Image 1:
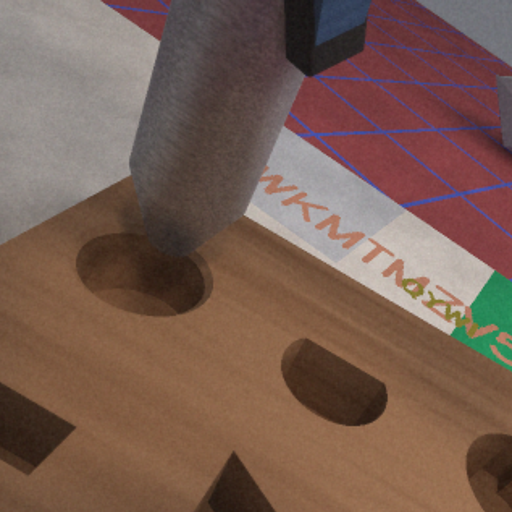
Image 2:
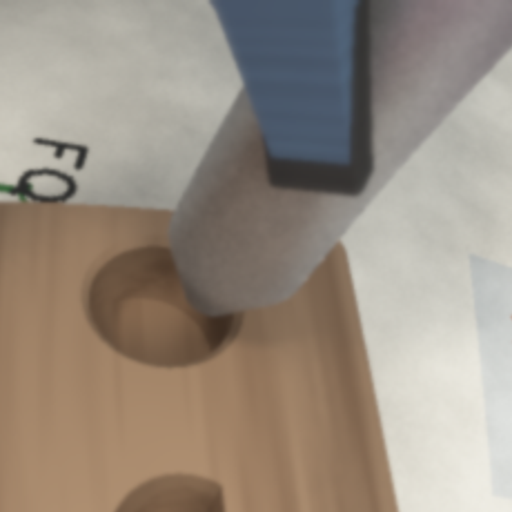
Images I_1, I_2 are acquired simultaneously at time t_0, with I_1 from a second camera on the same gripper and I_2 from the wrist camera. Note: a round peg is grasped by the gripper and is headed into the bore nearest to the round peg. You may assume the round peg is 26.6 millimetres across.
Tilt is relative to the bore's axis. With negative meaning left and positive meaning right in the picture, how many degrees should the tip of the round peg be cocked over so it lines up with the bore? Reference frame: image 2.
5°
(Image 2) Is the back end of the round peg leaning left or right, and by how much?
Right, 5°
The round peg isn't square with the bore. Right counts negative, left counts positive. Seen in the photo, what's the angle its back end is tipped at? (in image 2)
-5°
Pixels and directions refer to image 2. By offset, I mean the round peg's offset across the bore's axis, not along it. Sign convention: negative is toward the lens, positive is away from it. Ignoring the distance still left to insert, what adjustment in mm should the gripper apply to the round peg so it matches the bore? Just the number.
-1.8
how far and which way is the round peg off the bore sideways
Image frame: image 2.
7.9 mm right
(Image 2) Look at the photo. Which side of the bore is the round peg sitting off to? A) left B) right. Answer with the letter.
B
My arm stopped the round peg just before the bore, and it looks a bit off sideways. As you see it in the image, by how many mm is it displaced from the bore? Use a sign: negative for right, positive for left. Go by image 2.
-7.9 mm
